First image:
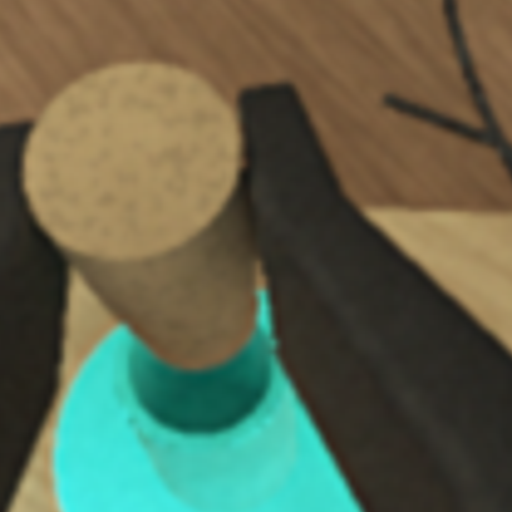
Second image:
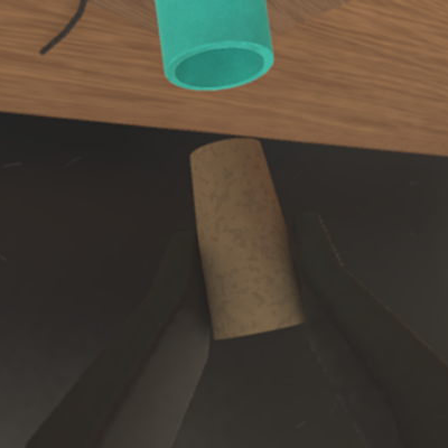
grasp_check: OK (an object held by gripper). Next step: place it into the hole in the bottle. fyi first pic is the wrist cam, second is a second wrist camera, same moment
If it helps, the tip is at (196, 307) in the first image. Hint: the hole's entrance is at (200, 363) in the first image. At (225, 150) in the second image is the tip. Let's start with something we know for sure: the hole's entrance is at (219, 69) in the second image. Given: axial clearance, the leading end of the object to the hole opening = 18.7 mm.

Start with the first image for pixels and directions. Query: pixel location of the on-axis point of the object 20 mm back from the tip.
(168, 245)
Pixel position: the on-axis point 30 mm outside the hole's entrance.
(176, 284)
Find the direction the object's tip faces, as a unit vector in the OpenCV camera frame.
[0.20, 0.43, 0.88]
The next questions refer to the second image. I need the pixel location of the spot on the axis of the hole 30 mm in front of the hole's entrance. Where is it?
(237, 197)
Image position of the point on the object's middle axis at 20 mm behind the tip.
(242, 235)
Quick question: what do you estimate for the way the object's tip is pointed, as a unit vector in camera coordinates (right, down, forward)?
[-0.19, -0.98, 0.07]
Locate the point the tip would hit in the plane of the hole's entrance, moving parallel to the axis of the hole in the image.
(214, 72)
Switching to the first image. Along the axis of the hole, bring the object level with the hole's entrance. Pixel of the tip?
(208, 354)
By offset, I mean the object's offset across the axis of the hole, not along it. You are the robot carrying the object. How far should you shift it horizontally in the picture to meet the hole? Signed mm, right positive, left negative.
-2 mm
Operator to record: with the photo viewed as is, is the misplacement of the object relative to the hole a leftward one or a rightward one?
Rightward
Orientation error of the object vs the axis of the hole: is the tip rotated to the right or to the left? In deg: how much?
right, 3 degrees
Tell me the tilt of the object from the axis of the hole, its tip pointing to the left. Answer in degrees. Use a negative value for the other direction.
-3
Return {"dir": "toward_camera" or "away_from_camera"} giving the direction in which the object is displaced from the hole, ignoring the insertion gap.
{"dir": "away_from_camera"}
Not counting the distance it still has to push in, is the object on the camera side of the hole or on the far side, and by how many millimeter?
On the far side, 1 mm.
